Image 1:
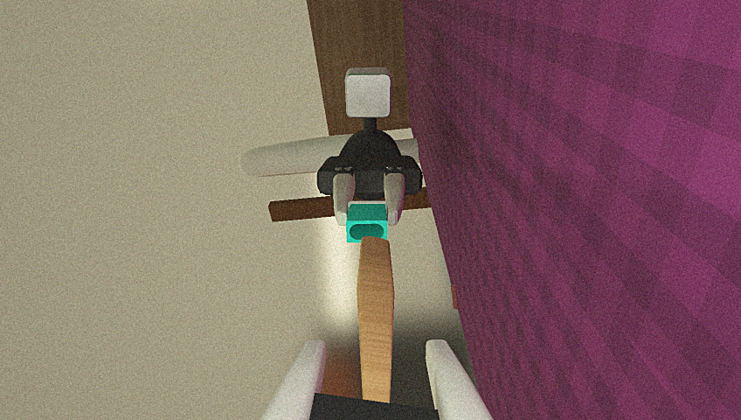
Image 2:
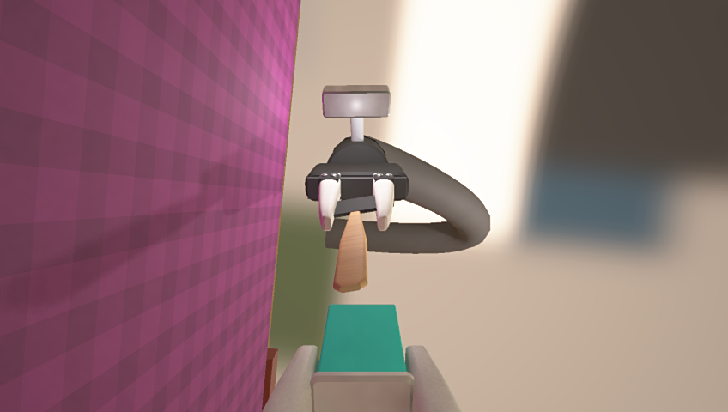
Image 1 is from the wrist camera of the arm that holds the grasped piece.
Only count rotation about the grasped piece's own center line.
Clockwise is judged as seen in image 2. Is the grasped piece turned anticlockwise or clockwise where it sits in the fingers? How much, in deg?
anticlockwise, 9 degrees
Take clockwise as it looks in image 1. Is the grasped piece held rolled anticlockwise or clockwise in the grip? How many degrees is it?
clockwise, 9 degrees
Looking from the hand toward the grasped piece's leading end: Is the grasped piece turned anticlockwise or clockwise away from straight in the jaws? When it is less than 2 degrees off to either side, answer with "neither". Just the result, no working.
clockwise
